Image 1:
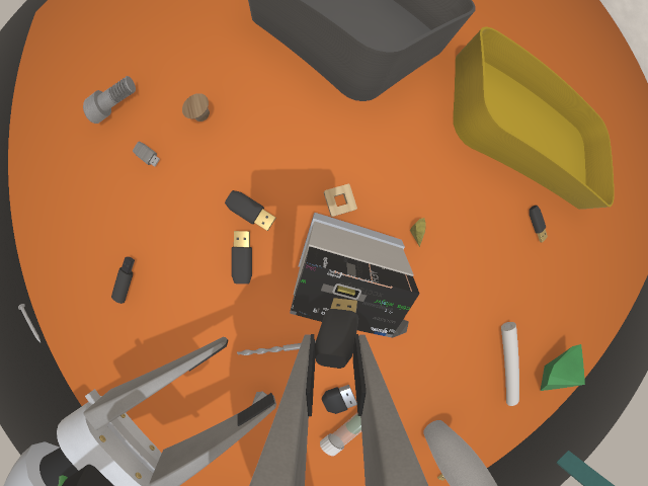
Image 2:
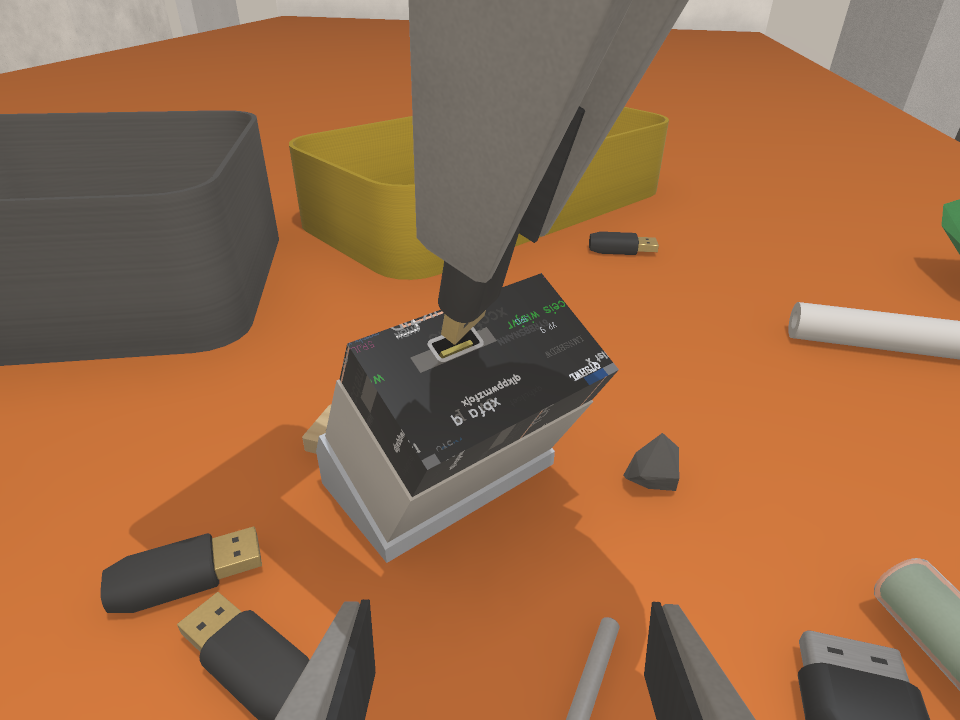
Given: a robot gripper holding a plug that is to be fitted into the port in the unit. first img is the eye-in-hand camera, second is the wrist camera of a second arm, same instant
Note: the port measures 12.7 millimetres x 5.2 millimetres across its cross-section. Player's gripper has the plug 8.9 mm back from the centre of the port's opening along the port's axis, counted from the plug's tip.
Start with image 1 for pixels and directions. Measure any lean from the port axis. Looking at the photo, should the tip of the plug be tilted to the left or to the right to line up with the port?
To the left.
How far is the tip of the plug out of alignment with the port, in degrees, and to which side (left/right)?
8.5 degrees, right
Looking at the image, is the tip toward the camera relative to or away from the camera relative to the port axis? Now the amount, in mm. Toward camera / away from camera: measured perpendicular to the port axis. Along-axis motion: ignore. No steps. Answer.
0 mm
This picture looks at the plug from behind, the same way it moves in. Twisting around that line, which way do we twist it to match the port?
Clockwise.
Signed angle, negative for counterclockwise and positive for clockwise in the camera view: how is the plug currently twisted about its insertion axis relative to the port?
-17.6°
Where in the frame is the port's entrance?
(347, 291)
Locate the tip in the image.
(345, 302)
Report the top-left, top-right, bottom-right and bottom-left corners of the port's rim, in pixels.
(337, 285), (359, 291), (356, 298), (334, 292)
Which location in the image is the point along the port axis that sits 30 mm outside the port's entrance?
(347, 333)
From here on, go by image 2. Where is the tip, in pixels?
(462, 325)
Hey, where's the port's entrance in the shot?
(456, 343)
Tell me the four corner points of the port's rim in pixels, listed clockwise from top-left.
(430, 343), (470, 328), (480, 342), (441, 359)
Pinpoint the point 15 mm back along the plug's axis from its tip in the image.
(471, 289)
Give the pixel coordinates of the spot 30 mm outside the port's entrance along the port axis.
(491, 266)
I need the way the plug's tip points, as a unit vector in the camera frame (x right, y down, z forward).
[-0.16, 0.48, 0.86]
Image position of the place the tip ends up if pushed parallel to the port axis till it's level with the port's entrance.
(453, 345)
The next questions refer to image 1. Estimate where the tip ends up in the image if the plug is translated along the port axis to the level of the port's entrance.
(345, 291)
